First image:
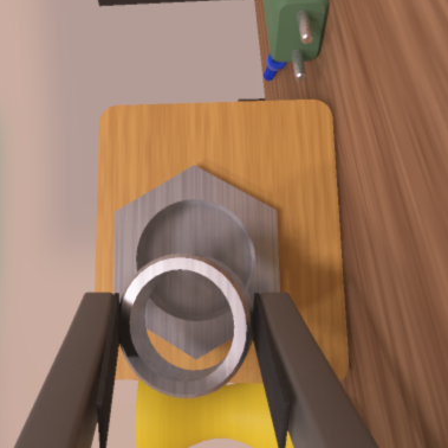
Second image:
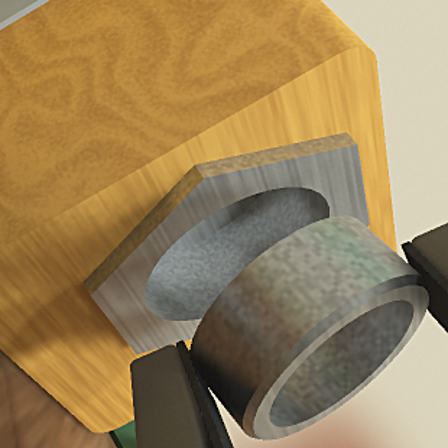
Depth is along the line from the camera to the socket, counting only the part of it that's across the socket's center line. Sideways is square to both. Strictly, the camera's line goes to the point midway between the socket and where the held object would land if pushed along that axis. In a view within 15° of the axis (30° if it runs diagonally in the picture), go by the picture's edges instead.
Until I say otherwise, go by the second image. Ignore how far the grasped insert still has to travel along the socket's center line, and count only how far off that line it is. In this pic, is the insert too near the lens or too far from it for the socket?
Too near

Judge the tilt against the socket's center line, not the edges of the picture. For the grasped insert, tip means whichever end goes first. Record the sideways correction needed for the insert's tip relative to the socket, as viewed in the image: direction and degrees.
Right, 9°

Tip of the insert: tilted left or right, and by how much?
Left by 9°
